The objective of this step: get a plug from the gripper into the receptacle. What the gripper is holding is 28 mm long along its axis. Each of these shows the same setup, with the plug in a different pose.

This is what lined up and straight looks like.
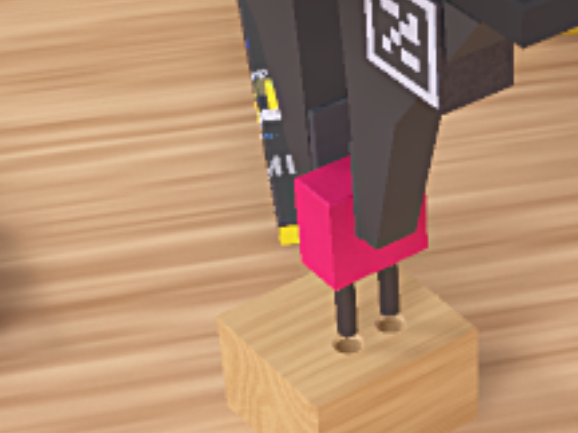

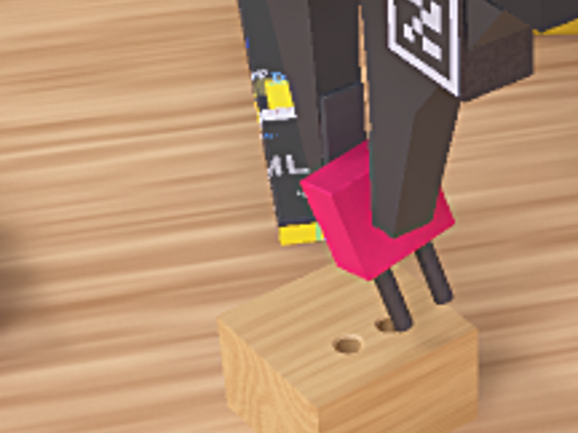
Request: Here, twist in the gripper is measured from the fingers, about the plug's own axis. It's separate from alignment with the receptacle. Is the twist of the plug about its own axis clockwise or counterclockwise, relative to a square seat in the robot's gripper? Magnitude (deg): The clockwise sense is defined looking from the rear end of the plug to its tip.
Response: Counterclockwise, 1°
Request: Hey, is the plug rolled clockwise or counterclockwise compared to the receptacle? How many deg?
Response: 0°
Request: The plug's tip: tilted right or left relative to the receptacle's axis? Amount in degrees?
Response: Right, 17°
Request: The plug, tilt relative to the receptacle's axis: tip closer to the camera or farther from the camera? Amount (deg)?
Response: Closer, 8°
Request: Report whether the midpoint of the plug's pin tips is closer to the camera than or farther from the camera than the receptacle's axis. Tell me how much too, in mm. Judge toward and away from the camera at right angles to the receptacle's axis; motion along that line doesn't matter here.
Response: 0 mm

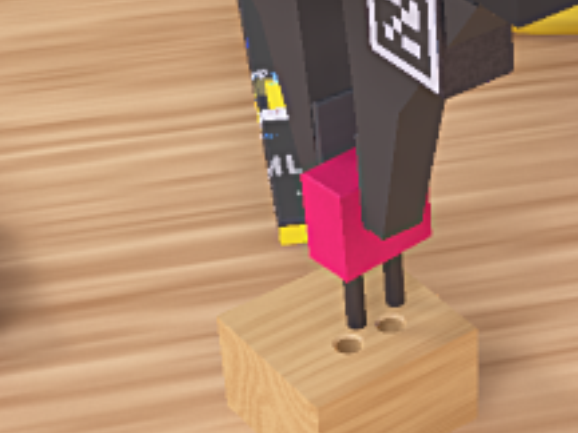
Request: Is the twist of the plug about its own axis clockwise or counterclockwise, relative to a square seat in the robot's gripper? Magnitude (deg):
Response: Counterclockwise, 5°
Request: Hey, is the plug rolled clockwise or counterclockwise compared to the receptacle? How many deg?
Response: Counterclockwise, 5°
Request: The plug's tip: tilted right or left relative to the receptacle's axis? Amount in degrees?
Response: Right, 1°
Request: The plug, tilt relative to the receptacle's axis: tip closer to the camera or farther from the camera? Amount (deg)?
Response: Closer, 1°
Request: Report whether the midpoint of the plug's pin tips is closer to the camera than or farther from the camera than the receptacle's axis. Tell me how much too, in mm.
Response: Farther, 5 mm
